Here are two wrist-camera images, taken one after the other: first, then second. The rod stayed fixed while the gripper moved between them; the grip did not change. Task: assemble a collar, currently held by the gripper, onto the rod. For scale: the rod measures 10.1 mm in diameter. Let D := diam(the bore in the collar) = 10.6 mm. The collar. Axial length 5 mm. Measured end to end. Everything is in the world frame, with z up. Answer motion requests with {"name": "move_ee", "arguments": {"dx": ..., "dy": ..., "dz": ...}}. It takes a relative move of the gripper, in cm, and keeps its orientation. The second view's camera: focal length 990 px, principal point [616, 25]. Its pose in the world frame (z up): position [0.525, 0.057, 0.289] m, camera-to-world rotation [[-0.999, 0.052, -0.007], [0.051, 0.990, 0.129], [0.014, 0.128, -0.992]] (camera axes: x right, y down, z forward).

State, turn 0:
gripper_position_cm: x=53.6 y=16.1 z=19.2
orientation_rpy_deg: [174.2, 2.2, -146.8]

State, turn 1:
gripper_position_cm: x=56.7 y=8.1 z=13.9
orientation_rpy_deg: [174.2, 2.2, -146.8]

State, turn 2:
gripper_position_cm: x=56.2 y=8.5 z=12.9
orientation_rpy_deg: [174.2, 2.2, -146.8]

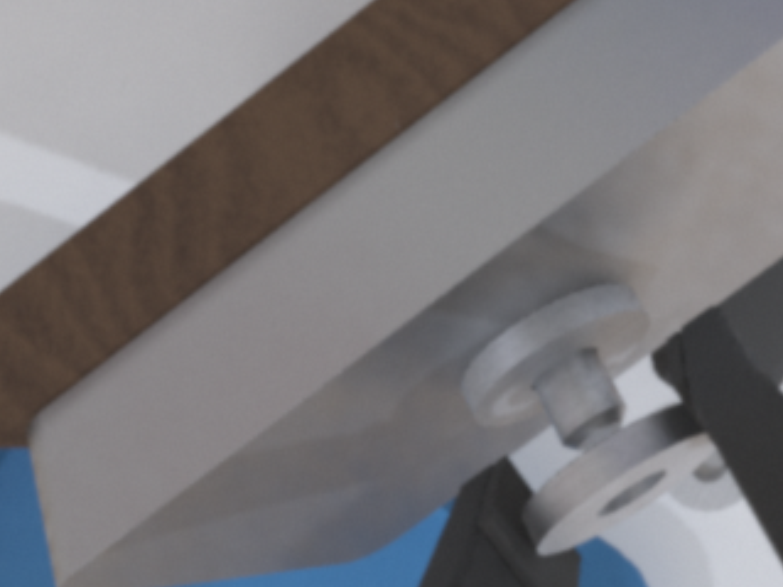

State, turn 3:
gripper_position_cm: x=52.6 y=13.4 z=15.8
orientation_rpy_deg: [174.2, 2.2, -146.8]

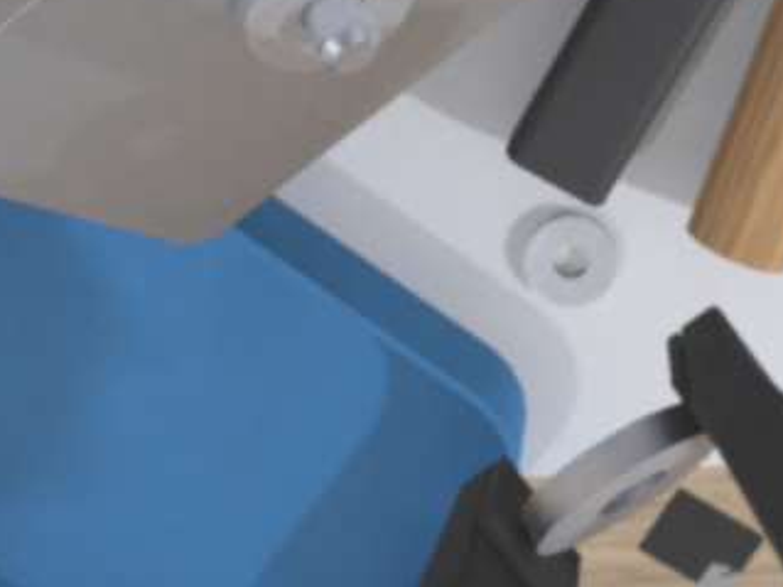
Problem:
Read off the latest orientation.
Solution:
[174.2, 2.2, -146.8]
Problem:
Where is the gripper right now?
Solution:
x=52.6 y=13.4 z=15.8
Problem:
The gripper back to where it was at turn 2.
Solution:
{"name": "move_ee", "arguments": {"dx": 3.6, "dy": -4.9, "dz": -2.9}}
